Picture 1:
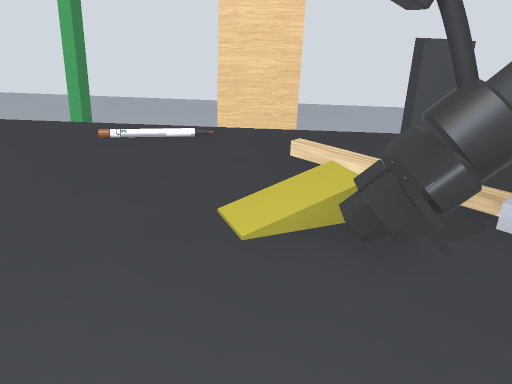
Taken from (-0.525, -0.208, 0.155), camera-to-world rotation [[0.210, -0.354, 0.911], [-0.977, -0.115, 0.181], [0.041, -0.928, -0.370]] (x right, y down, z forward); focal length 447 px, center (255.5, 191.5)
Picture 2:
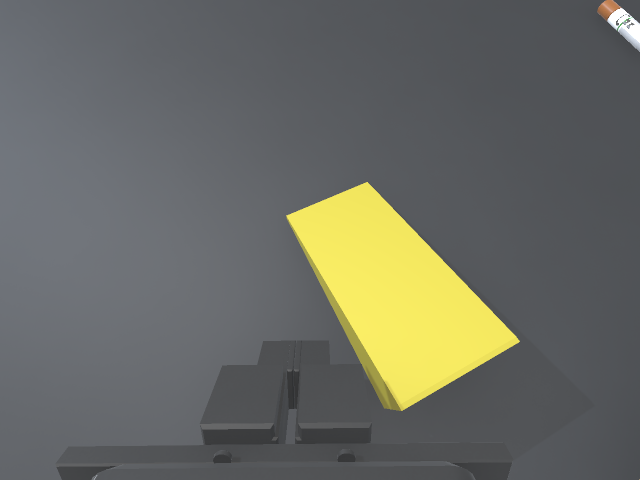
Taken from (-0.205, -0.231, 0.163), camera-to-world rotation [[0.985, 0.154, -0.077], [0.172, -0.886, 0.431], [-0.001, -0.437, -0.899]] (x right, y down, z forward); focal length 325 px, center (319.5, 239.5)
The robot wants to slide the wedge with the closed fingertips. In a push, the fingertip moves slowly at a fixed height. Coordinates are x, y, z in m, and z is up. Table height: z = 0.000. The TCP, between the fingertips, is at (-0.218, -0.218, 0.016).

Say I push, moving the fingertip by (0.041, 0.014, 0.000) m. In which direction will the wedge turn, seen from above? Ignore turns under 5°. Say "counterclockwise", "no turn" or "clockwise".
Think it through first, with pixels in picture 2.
The push goes from (296, 358) to (394, 343).
In picture 2, it goes mostly right.
The center of mass is at (393, 298).
The push's line passes below the center of mass.
Pushing right, below the center of mass, turns it counterclockwise.
Answer: counterclockwise

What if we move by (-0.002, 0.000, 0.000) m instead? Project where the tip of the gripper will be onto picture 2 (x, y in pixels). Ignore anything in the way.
(292, 357)

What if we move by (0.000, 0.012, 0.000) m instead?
(302, 330)
